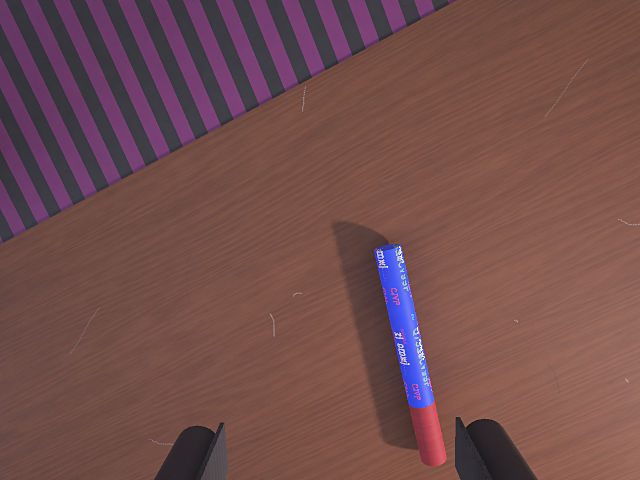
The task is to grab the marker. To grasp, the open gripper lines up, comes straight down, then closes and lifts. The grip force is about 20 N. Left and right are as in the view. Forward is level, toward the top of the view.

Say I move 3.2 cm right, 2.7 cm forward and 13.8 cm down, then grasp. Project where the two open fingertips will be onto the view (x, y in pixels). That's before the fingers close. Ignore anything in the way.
(330, 265) and (447, 261)

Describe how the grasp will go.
It's held firmly, and lifts cleanly.

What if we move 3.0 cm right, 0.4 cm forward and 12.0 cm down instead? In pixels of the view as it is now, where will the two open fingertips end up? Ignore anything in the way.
(326, 312) and (449, 308)

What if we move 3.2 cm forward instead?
(223, 348) and (460, 341)
